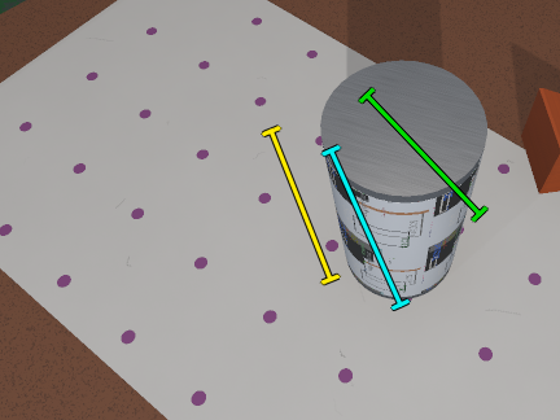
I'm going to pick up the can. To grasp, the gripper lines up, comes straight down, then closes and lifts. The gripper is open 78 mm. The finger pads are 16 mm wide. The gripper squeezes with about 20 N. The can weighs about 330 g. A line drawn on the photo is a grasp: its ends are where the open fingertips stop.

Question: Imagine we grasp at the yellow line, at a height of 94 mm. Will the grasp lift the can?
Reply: No
